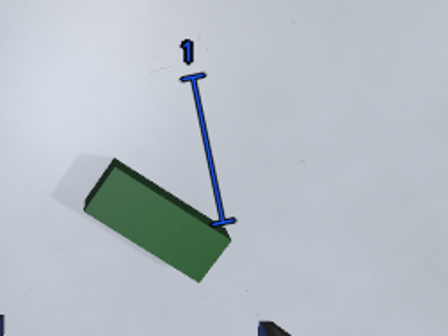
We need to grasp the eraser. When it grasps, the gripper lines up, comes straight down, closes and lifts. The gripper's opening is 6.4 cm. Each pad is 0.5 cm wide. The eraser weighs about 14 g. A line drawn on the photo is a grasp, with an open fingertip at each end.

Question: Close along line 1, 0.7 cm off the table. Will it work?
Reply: No
